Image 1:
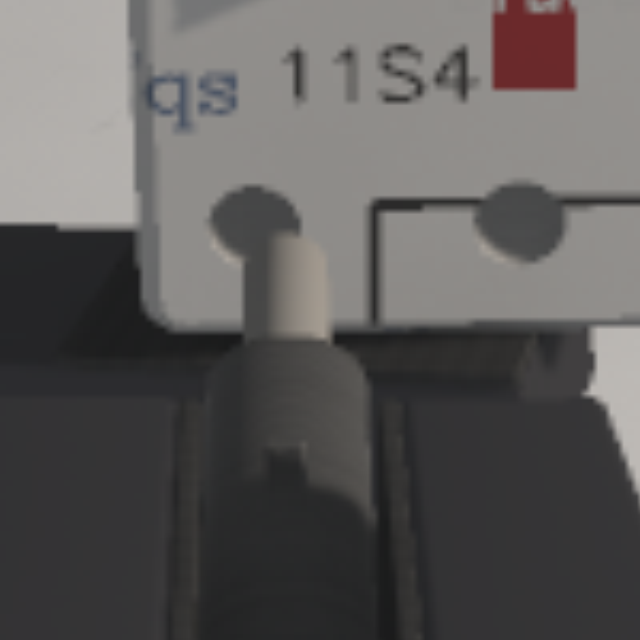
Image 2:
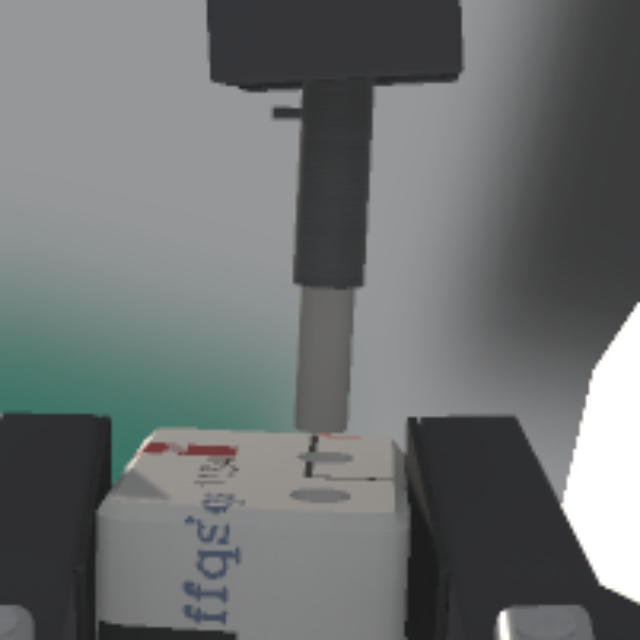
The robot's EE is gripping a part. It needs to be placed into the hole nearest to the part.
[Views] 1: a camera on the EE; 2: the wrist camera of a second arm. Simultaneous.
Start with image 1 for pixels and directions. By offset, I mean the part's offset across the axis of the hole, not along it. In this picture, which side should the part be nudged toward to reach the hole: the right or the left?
It should be nudged toward the left.
